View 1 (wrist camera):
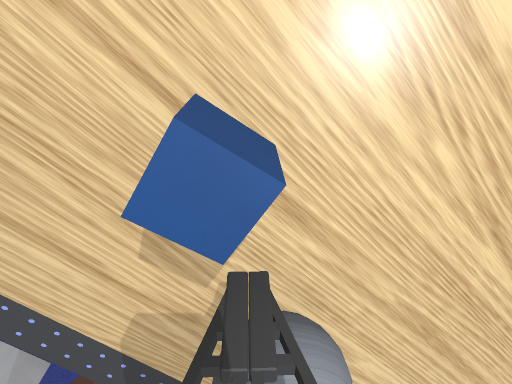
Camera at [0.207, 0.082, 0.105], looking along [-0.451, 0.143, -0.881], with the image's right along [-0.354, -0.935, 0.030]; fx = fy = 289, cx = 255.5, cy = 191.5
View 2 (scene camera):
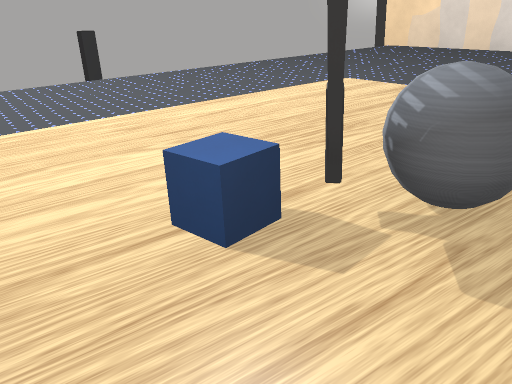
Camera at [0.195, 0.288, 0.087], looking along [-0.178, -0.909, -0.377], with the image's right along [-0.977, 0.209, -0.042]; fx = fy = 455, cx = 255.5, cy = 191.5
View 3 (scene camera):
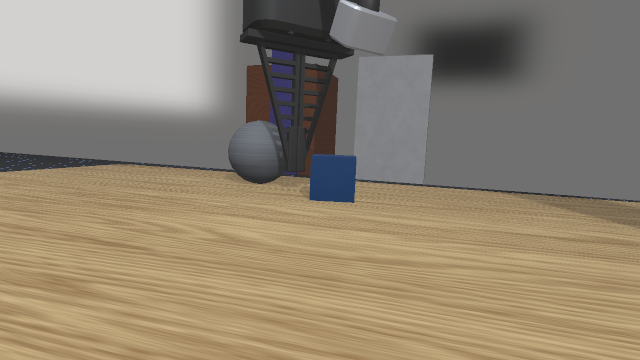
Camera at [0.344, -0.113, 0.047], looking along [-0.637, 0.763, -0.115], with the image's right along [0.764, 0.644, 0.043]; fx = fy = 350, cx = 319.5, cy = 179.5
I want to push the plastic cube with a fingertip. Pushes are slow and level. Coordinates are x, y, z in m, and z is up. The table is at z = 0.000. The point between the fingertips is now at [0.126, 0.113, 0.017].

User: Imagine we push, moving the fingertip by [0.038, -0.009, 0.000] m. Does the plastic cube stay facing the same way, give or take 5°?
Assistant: Yes.
